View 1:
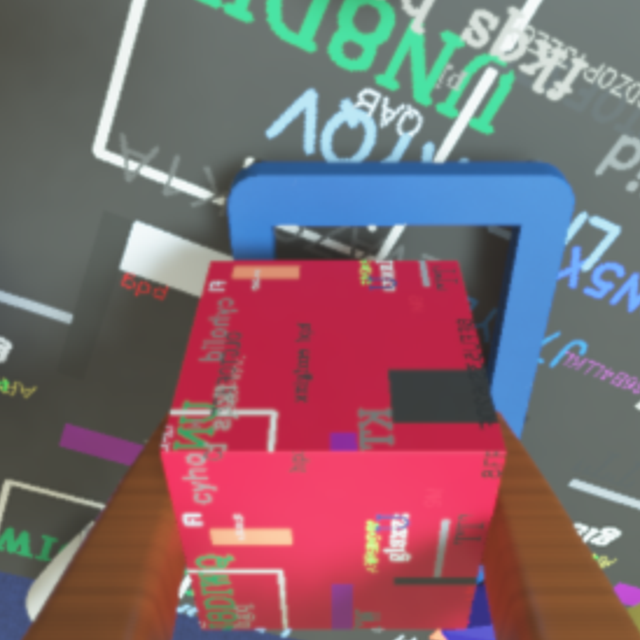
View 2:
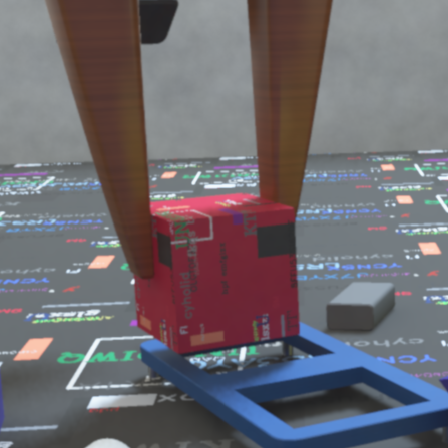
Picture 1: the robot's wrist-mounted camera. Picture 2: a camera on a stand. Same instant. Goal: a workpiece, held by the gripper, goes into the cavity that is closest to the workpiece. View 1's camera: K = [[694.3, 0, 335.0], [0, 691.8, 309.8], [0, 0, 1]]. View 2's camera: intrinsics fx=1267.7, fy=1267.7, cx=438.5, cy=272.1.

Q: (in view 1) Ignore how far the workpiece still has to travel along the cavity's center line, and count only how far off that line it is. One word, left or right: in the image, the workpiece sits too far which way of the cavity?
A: left
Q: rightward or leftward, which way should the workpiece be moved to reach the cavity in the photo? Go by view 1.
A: rightward
